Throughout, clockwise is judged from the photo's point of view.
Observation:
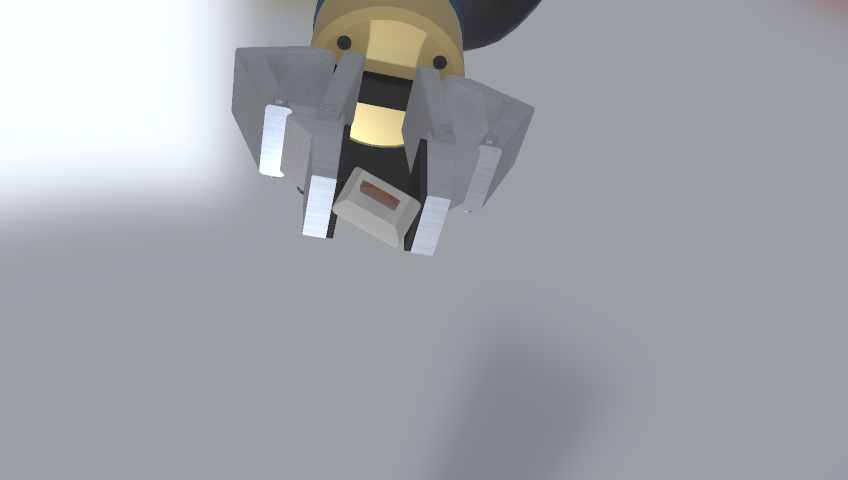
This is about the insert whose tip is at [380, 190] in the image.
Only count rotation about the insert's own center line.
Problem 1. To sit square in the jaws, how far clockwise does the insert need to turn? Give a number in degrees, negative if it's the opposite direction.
-20.0

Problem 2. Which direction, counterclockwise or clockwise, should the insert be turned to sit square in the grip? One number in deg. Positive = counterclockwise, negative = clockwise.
20.0
